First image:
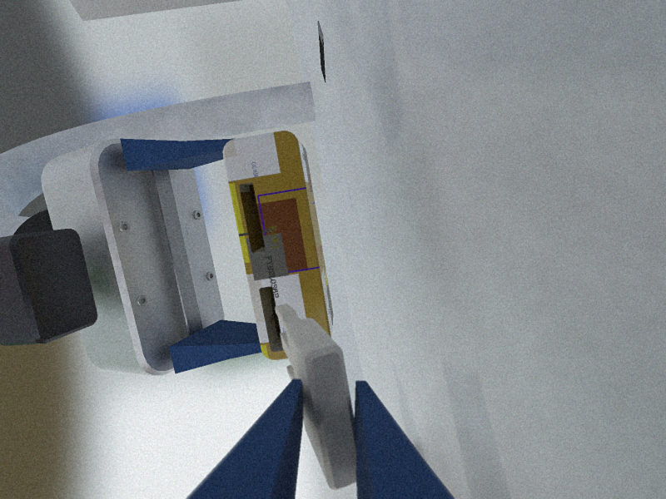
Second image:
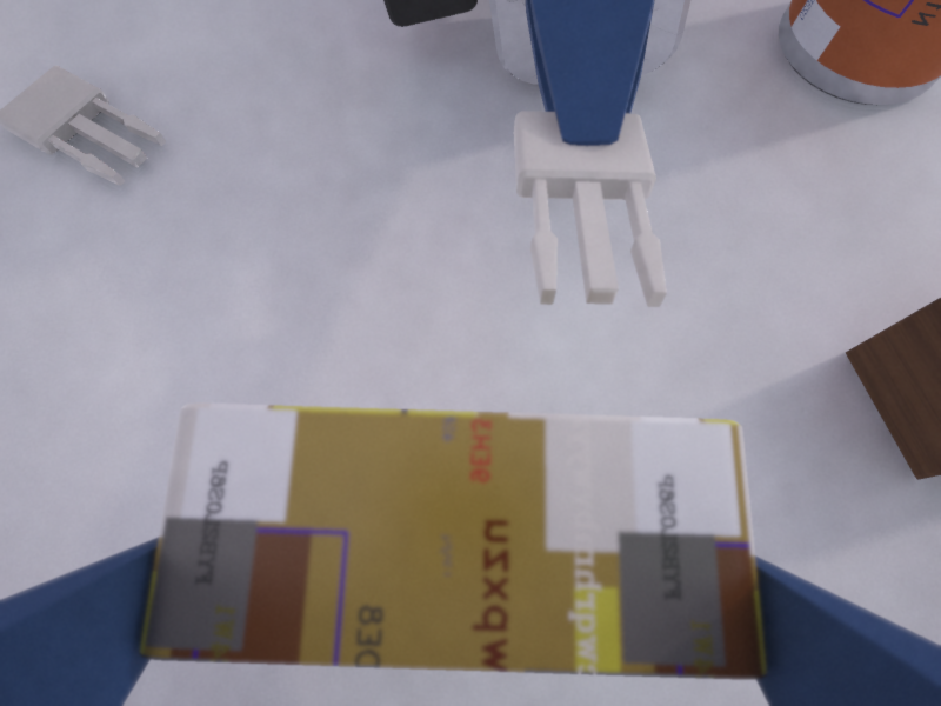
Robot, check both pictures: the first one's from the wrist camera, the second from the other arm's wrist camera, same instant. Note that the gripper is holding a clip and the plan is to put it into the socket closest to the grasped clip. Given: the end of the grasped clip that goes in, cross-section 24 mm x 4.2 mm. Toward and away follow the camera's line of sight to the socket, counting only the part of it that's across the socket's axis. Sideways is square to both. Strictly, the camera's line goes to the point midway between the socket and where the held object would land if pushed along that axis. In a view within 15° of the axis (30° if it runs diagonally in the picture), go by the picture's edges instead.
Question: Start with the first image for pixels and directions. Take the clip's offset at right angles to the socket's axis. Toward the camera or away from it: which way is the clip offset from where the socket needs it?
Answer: Toward
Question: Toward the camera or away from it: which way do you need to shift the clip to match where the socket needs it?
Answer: Away
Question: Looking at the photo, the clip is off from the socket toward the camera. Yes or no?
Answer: Yes
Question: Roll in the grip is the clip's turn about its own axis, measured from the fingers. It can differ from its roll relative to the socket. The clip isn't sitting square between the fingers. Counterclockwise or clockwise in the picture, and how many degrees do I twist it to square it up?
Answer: Clockwise, 11°
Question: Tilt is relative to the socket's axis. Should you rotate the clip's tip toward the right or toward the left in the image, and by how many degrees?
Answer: Toward the right, 15°
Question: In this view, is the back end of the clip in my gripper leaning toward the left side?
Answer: No
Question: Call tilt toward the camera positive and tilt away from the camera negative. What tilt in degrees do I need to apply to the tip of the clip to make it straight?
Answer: +11°
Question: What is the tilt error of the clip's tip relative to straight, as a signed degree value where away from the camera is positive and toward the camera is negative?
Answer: +11°
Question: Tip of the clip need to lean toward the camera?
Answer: Yes
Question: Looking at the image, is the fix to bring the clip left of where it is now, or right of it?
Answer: The fix is to bring it left.
